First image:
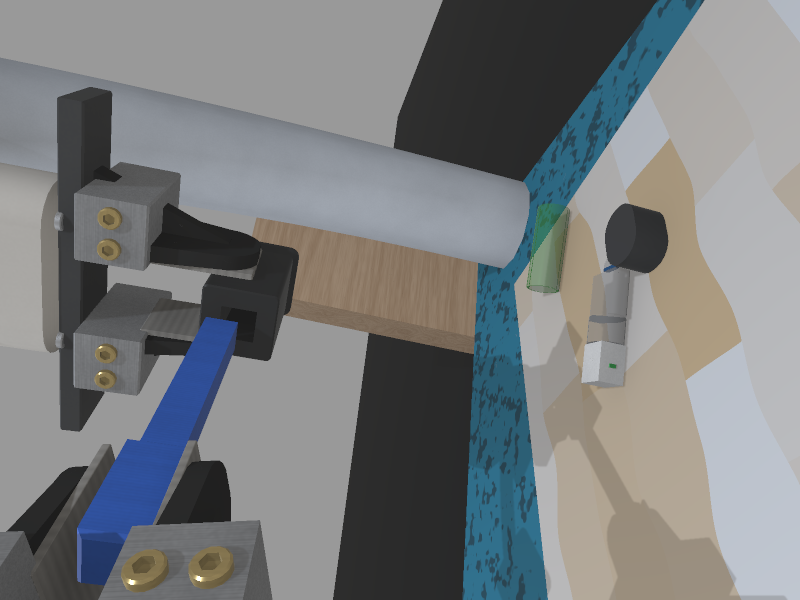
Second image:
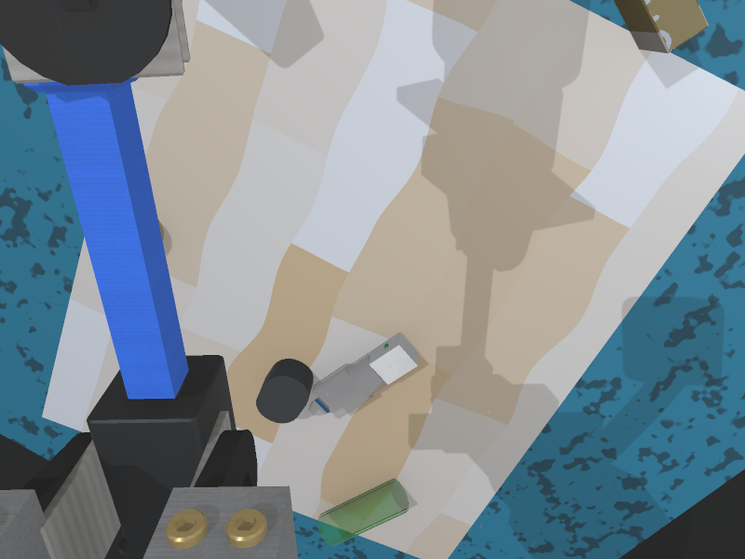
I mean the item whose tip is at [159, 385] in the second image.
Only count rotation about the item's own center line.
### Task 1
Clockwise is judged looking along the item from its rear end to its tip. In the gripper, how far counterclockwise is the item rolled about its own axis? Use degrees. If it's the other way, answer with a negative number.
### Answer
-14
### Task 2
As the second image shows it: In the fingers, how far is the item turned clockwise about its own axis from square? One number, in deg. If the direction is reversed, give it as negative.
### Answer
14
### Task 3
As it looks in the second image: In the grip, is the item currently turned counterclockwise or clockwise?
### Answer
Clockwise
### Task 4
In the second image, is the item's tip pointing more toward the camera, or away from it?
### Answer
Away
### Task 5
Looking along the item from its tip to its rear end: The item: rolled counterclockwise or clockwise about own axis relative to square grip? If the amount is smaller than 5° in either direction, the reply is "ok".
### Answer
Counterclockwise
